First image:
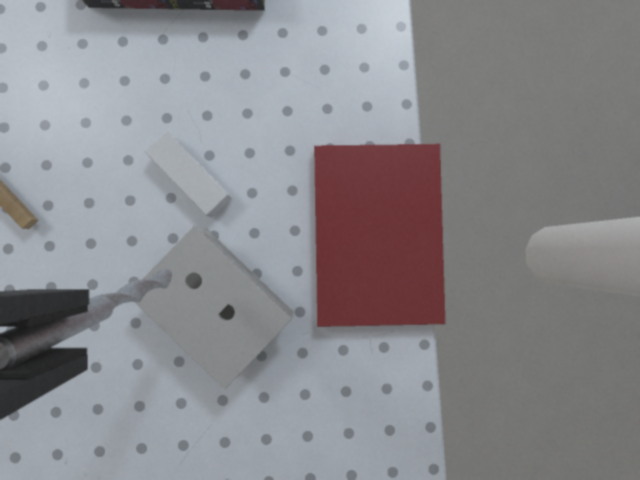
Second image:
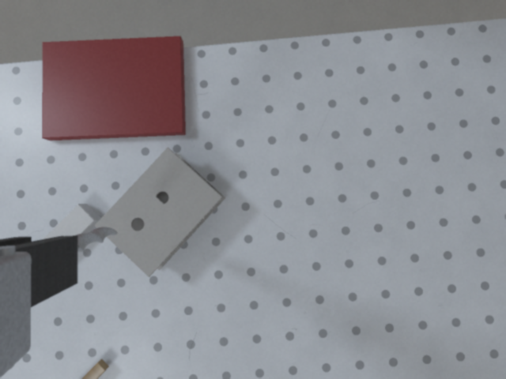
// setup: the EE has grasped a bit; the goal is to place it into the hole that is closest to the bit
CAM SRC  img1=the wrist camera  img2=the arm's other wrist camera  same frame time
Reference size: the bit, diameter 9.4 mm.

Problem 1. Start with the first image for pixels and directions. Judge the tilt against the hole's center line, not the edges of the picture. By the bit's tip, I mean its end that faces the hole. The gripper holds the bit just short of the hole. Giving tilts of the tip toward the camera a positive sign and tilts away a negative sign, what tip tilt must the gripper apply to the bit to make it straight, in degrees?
-4.9°

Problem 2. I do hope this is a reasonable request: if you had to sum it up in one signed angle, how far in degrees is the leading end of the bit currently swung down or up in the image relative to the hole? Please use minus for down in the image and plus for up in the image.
+7.3°

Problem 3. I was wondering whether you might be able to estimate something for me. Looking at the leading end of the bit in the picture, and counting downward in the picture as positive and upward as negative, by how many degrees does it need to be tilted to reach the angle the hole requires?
+7.3°

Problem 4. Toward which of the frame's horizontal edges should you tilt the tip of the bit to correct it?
Toward the bottom edge

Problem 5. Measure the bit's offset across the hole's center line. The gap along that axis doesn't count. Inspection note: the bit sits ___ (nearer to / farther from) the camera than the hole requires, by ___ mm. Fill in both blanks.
Farther from, 1.4 mm

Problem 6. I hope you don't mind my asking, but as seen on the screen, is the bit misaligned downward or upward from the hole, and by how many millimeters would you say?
Upward, 4.6 mm
